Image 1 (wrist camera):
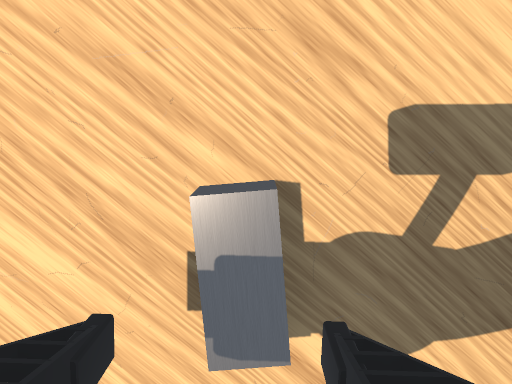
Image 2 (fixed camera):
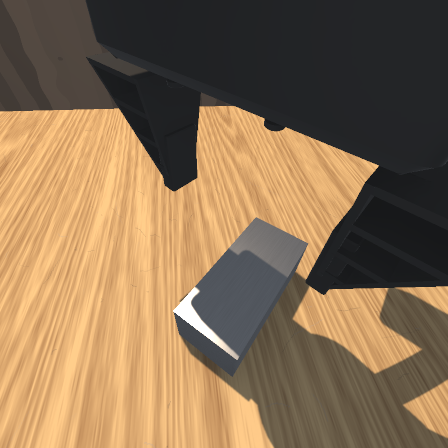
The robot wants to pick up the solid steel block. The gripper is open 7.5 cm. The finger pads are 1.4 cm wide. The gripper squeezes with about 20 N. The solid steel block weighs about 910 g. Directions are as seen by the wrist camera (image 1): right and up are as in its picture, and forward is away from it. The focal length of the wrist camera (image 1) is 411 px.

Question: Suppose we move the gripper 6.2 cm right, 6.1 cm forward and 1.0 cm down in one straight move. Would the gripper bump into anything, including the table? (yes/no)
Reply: yes
